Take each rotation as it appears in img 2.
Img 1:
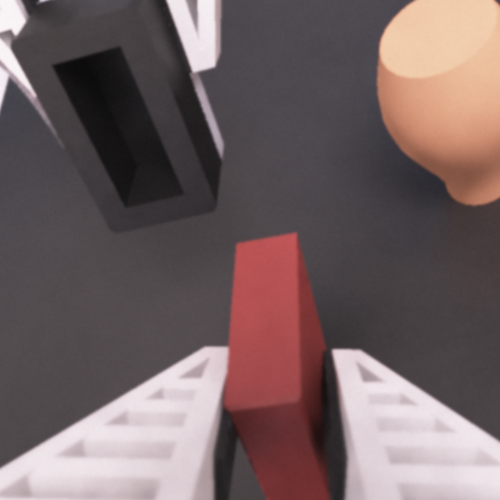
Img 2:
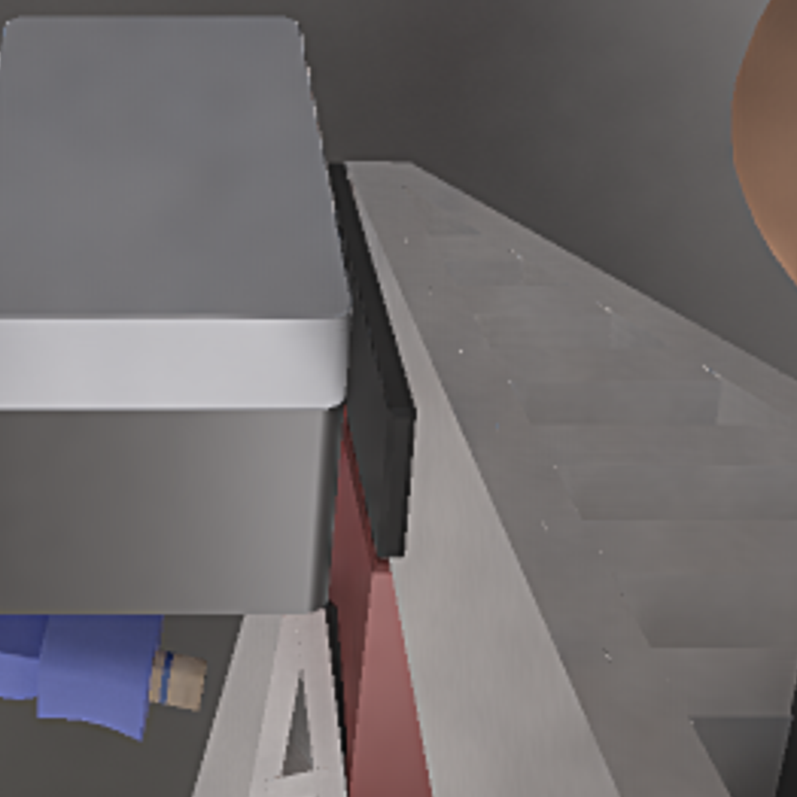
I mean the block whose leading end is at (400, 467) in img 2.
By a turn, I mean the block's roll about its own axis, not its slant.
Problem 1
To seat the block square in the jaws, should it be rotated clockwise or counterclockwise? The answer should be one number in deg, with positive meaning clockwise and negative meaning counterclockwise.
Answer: -13
